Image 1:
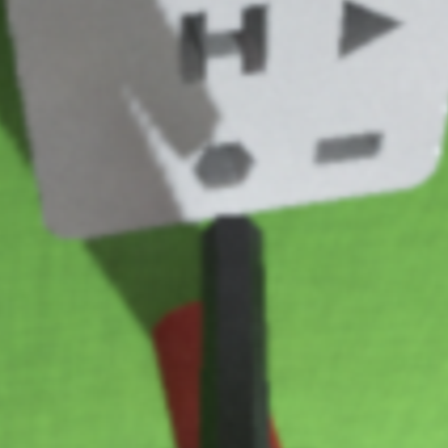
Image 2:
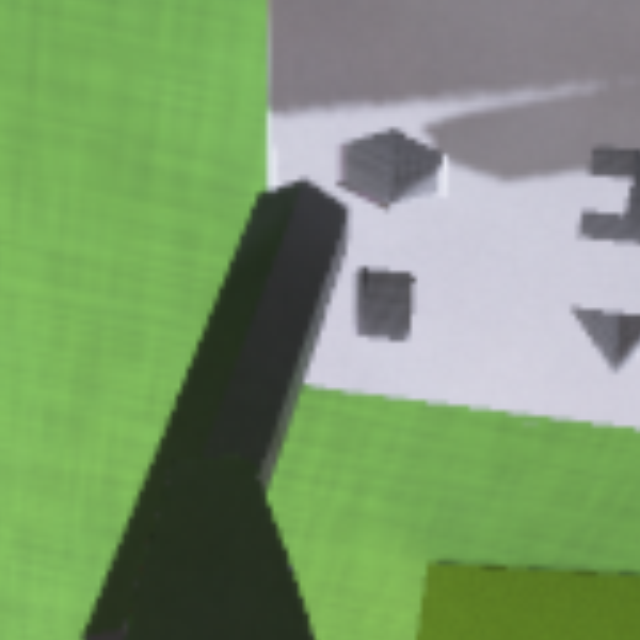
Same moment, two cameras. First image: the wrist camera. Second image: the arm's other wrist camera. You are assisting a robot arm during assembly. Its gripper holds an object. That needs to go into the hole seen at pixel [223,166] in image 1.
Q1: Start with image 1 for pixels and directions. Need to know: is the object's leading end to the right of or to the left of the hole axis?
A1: Left
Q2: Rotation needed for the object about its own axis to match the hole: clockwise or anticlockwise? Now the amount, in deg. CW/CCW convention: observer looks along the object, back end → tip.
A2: 0 degrees
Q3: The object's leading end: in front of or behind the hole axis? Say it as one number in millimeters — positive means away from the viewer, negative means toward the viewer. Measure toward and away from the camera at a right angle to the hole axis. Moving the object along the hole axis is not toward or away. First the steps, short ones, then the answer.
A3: Image 1: tip at [232, 232], hole at [223, 166]
Image 2: tip at [303, 221], hole at [391, 171]
Let g be the gap along the axis, d the offset away from image 1's camera, and s the offset to the right in image 1
s ≈ -2.0 mm
In image 1 it looks 10.3 mm out along the axis: 0.71 g + 0.71 d + 0.01 s = 10.3
In image 2 it looks -7.2 mm across the axis (right is positive): -0.95 d + 0.3 s = -7.2
Solving: g = 7.6 mm, d = 6.9 mm
Answer: +6.9
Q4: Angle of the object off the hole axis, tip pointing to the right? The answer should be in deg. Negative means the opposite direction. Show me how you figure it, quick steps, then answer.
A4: Tip at [232, 232]
30 mm back along its center line: [234, 395]
If it were straight, that would be at [280, 384]
The difference has a component of 47.3 px to the left
At about 7.1 px/mm, that's 47.3 / 7.1 = 6.7 mm
Its back end leans asin(6.7 / 30) = 13° that way, so its tip points to the right
Answer: +13
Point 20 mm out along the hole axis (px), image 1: [254, 258]
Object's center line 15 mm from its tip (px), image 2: [265, 324]
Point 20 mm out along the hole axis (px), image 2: [361, 340]
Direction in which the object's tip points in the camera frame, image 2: [0.27, -0.67, 0.70]
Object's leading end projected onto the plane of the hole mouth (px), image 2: [315, 160]
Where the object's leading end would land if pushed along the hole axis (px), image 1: [221, 198]
